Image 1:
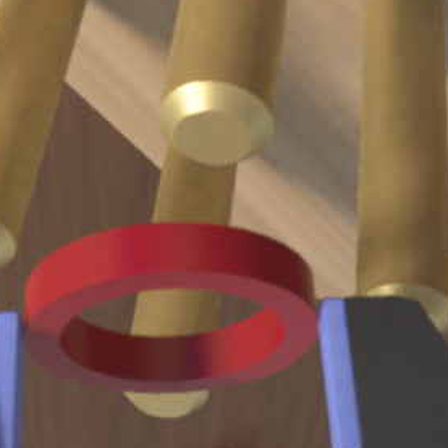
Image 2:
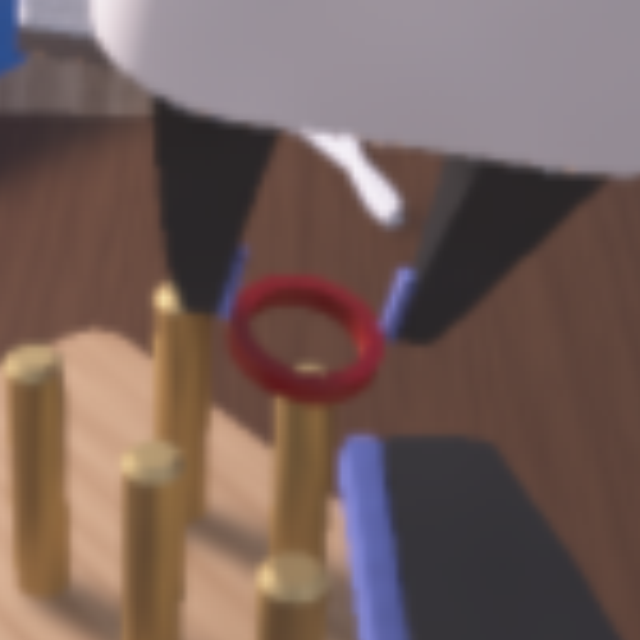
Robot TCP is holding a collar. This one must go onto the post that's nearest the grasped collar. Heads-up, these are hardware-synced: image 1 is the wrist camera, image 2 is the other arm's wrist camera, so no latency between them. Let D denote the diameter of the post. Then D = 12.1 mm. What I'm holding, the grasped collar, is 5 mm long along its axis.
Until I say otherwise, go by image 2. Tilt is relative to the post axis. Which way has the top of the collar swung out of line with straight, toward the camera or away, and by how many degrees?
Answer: Toward the camera, 9°
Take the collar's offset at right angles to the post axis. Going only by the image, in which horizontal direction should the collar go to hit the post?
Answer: Rightward
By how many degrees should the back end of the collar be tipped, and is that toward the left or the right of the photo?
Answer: 10°, toward the left.
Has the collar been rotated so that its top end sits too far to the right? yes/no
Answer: yes
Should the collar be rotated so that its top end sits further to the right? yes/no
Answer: no
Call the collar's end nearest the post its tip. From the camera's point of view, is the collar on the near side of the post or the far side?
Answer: The near side.
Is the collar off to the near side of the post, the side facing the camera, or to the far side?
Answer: near
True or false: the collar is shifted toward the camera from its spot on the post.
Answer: True
